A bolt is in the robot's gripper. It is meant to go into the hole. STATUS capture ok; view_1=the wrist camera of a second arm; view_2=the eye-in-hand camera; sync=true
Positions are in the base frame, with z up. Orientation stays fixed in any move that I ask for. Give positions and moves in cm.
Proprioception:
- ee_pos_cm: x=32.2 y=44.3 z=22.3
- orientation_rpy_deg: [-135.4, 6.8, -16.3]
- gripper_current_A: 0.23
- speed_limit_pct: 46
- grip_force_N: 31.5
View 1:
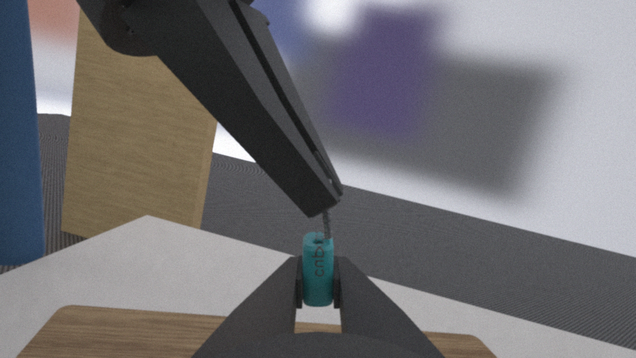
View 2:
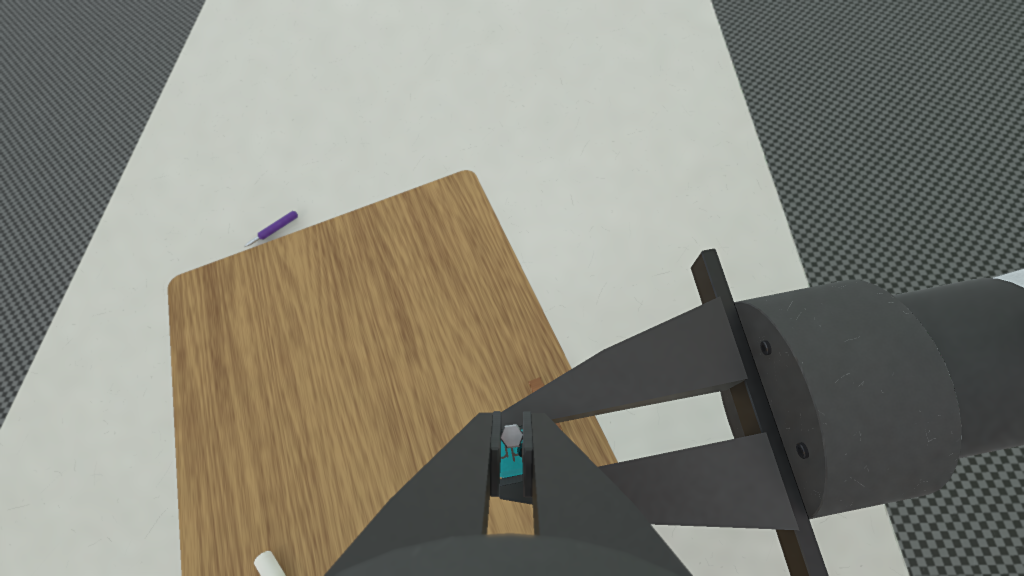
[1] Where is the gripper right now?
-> x=32.2 y=44.3 z=22.3

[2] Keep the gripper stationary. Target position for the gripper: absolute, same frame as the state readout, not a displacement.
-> x=32.2 y=44.3 z=22.3
